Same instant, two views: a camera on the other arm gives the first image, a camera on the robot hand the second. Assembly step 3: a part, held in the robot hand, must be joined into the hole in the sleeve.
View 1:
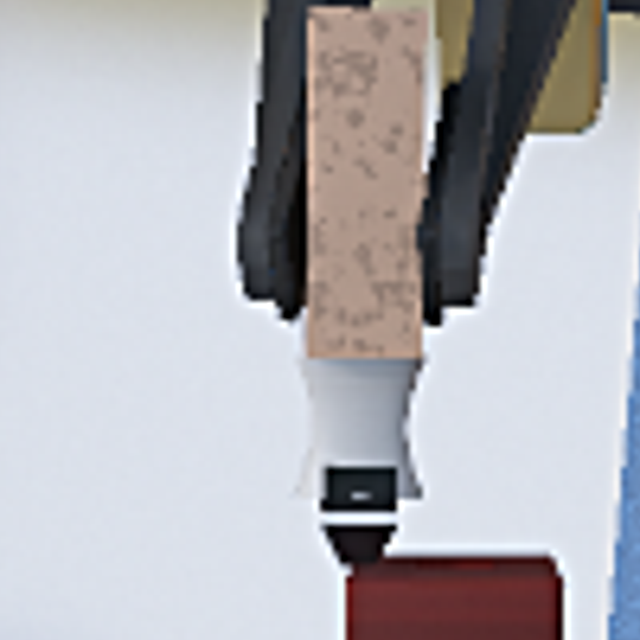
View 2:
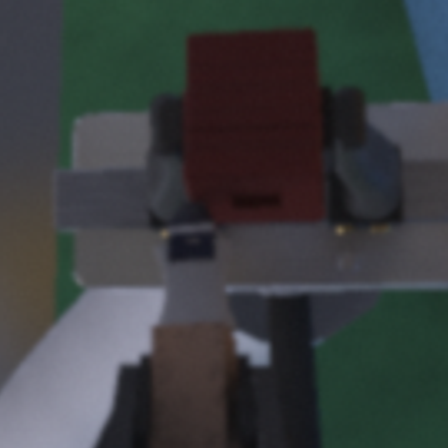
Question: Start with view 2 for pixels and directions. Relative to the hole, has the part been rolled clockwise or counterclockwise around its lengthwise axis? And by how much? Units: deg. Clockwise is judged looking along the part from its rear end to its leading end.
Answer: Can't tell exactly from this view: probably between 2° counterclockwise and 36° counterclockwise. A closer look or another angle would help.
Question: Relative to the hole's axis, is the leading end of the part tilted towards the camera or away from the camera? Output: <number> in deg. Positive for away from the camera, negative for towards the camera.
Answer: -2
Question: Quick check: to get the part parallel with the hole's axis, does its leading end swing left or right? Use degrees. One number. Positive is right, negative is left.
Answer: 1
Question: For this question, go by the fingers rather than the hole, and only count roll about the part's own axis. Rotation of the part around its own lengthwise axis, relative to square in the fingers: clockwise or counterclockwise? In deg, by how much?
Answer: Hard to tell from this view: somewhere between 6° counterclockwise and 40° counterclockwise. A closer look or another angle would help.
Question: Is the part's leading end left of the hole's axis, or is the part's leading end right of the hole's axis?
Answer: left
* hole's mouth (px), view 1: [454, 565]
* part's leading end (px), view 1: [357, 563]
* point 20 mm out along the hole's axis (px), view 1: [455, 347]
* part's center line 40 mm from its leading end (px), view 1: [364, 121]
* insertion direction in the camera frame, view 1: [0.00, 1.00, 0.07]
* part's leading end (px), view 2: [194, 205]
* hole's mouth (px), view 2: [255, 201]
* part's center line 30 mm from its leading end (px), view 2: [195, 412]
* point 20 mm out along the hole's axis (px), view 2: [256, 335]
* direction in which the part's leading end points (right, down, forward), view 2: [0.02, -0.89, 0.46]
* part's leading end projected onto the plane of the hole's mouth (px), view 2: [194, 203]
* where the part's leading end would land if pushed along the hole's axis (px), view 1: [357, 565]
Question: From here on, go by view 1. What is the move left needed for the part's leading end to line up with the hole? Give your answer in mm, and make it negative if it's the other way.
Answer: -8.9
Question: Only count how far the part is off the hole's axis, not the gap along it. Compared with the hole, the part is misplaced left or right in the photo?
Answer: Left
